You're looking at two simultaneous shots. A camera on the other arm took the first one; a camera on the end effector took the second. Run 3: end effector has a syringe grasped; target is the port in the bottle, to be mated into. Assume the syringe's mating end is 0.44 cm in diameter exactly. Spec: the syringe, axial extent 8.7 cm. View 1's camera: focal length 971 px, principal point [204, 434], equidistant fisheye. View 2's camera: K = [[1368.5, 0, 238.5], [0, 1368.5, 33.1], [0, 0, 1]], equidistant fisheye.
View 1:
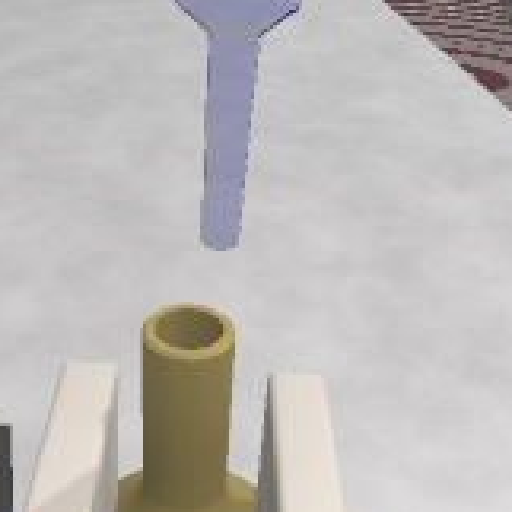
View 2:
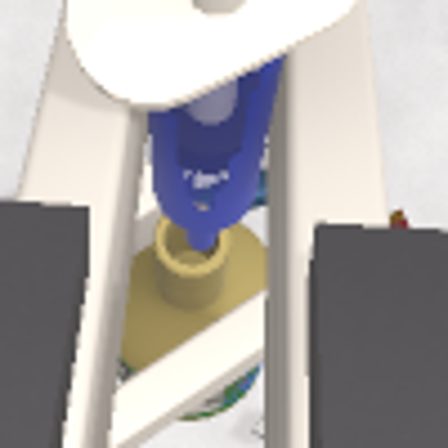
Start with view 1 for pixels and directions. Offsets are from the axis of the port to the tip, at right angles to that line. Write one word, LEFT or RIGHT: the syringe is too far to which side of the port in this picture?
RIGHT
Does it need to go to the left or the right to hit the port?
left
